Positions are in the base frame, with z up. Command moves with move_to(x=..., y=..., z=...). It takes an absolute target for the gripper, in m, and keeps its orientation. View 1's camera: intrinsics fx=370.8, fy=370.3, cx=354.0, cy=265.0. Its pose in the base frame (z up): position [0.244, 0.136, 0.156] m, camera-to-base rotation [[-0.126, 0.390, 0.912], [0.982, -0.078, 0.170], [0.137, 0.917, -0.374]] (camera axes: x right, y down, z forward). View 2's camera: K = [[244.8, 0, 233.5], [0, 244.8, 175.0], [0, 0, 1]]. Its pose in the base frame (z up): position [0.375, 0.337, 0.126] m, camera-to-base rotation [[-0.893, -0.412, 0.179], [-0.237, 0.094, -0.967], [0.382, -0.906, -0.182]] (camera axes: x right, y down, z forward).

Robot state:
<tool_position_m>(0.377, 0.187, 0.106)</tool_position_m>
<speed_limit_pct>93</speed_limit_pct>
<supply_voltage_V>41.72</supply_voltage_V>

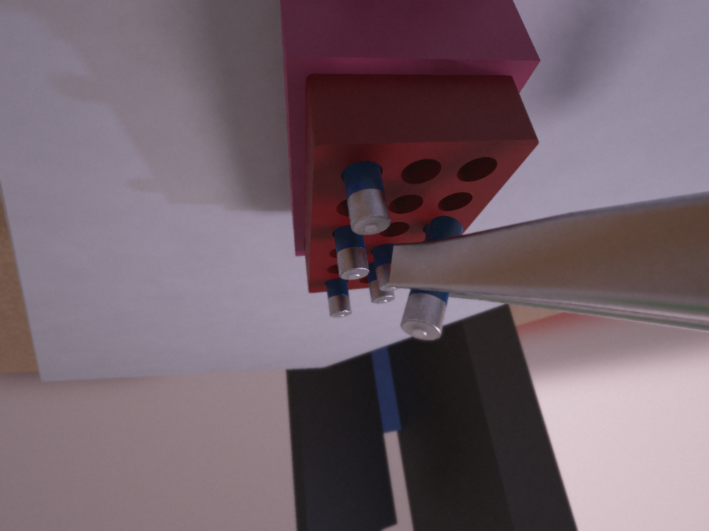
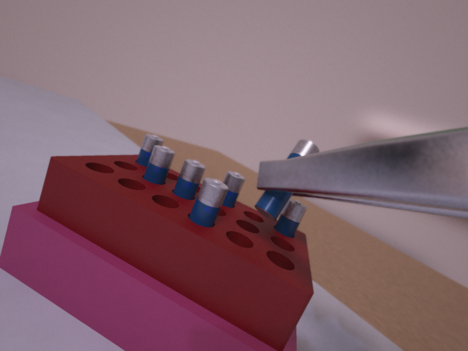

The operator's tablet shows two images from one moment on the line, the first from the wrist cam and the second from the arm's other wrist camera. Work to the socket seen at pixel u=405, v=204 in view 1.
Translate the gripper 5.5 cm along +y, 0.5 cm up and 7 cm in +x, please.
move_to(x=0.447, y=0.242, z=0.111)
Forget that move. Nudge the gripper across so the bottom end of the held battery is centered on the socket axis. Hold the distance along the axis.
move_to(x=0.383, y=0.174, z=0.106)
